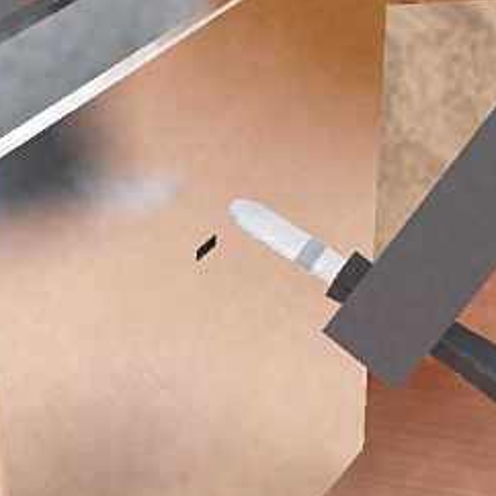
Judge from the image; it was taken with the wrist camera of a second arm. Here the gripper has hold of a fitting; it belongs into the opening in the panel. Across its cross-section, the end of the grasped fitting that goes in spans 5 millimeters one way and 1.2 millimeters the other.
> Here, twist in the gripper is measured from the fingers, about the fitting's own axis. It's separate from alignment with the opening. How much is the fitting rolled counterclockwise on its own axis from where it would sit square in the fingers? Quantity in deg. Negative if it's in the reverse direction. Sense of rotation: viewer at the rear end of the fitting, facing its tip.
15

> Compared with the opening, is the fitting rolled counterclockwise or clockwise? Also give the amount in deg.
Counterclockwise, 4°

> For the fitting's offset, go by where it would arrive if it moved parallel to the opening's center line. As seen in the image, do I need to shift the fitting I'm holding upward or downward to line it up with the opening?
downward

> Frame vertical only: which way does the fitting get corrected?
Toward the bottom

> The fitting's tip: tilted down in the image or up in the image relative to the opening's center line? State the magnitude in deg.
Up, 18°

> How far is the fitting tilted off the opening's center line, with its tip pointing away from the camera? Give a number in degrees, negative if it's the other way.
-17

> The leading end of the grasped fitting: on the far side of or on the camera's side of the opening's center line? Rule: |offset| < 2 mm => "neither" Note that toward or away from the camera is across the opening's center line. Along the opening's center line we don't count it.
Camera's side

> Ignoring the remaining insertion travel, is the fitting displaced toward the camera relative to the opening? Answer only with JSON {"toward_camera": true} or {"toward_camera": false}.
{"toward_camera": true}
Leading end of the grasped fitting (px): (232, 204)
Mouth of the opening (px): (206, 247)
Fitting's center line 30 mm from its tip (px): (431, 331)
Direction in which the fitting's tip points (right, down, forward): [-0.84, -0.54, -0.03]
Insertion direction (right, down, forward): [-0.92, -0.27, 0.28]
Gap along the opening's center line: 4 mm
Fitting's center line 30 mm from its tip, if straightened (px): (450, 260)
